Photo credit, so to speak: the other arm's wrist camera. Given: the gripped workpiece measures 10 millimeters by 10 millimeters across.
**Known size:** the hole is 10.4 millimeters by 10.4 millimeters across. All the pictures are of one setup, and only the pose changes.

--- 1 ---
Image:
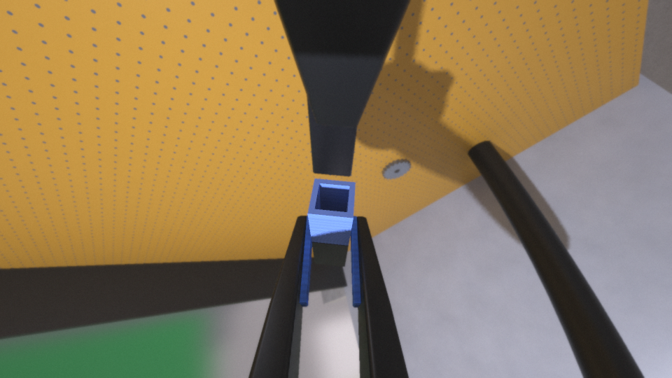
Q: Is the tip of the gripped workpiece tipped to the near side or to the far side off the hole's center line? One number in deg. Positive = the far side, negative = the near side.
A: 0
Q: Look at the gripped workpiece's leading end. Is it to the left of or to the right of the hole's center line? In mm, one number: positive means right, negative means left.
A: 0.0
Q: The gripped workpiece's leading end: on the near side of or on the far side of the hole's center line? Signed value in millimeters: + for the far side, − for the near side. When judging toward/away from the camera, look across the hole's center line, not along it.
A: 0.0
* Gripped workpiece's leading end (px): (333, 161)
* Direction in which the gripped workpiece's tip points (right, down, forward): [-0.03, 0.60, 0.80]

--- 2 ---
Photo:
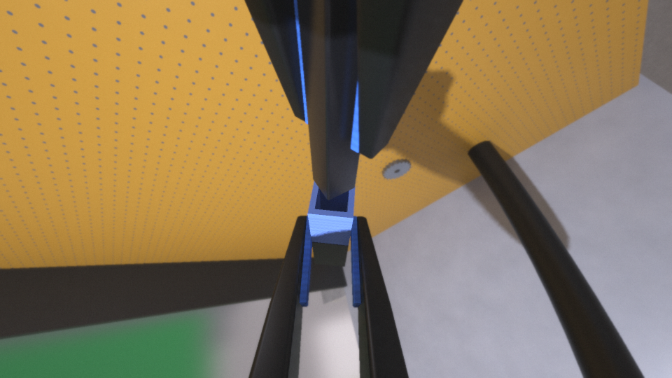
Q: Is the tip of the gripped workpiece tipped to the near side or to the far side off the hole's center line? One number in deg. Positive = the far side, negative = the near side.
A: 0
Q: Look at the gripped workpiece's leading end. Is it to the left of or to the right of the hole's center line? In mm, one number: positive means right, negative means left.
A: +0.2
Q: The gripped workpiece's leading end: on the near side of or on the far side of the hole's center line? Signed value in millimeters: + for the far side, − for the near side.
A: +1.7
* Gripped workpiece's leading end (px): (333, 182)
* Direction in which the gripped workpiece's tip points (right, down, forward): [-0.02, 0.60, 0.80]

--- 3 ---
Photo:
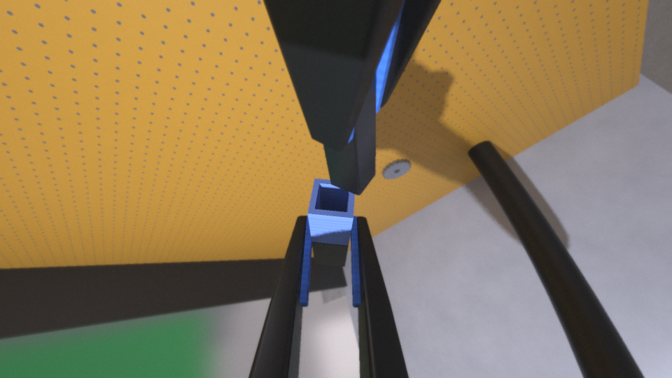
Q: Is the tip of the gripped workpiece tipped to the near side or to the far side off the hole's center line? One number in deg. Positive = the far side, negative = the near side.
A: -5
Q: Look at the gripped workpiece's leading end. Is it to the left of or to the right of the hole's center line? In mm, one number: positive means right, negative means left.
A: +5.9
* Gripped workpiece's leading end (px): (353, 178)
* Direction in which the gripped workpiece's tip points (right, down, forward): [0.12, 0.67, 0.73]

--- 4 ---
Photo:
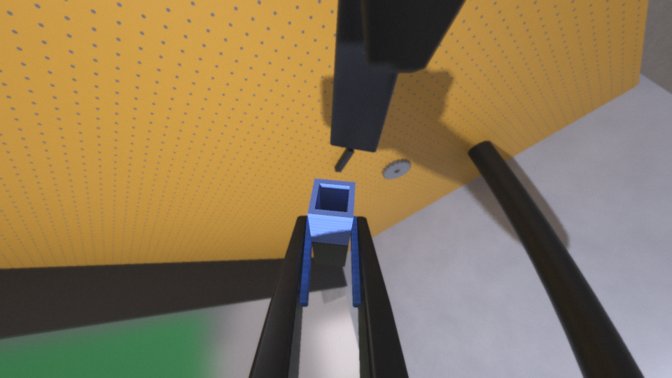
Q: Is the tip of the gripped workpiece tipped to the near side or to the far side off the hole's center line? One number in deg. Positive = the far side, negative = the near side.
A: +1
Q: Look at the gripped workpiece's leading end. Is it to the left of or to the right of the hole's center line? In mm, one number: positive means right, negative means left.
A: +4.8
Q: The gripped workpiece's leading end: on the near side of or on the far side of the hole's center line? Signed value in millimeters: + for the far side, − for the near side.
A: -2.3
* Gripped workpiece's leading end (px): (355, 133)
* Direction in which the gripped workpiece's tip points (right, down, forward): [-0.06, 0.58, 0.81]

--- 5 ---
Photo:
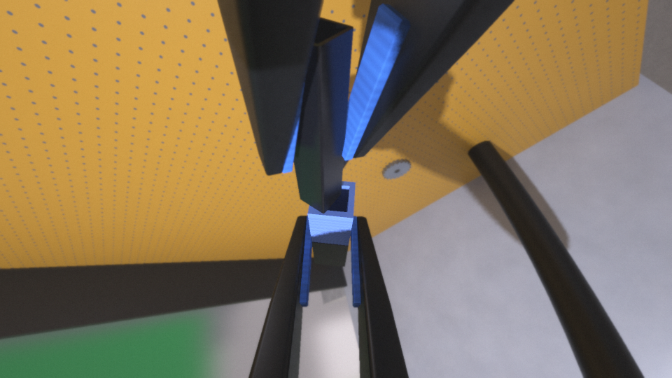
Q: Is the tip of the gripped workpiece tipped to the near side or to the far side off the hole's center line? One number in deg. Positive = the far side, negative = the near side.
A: 0
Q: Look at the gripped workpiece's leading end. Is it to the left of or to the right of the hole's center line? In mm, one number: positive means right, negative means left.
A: -4.0
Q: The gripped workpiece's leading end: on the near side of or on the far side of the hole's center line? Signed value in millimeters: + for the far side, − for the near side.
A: +0.2
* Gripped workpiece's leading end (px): (320, 195)
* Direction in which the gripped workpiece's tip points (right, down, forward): [-0.03, 0.60, 0.80]

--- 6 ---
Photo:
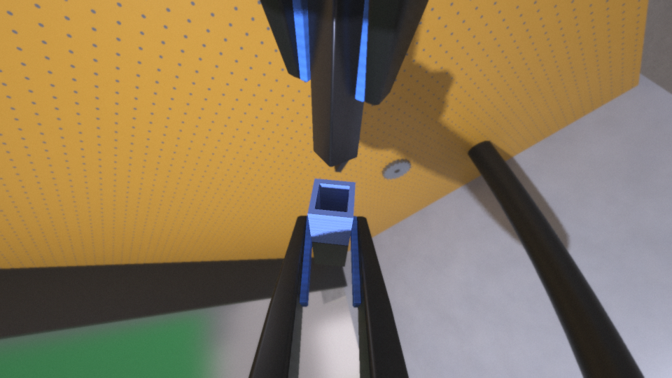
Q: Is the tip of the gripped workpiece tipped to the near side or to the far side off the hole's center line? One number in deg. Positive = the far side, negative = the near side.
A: -8
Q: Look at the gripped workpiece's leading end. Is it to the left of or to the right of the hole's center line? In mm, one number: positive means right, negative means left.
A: +0.3
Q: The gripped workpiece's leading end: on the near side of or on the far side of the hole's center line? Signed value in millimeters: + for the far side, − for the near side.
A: +7.2
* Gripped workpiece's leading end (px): (335, 153)
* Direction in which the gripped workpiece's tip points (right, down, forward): [-0.04, 0.71, 0.70]
